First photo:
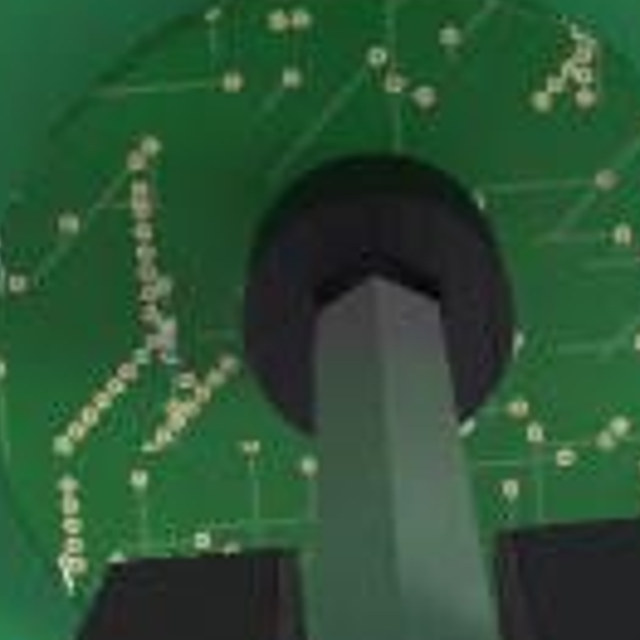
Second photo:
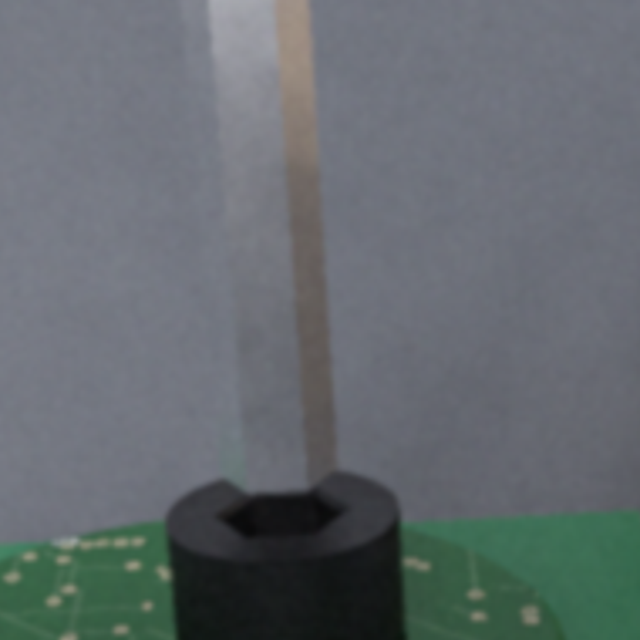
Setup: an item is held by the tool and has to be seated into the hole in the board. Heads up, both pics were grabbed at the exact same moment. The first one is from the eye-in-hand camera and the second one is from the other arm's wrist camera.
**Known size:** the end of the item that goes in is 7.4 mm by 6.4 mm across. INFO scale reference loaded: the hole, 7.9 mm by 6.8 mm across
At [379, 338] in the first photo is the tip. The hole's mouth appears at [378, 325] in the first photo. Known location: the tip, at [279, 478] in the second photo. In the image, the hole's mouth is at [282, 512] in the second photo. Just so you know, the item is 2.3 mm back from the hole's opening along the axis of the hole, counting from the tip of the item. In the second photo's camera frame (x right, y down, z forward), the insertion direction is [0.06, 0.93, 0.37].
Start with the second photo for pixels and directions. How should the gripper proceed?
It's lined up and straight, so push it straight in.
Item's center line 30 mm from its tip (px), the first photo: [399, 576]
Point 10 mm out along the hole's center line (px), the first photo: [383, 387]
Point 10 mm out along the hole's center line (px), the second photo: [271, 362]
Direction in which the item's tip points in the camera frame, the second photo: [0.06, 0.93, 0.37]
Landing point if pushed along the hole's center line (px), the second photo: [282, 512]
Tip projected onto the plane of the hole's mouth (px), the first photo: [378, 325]
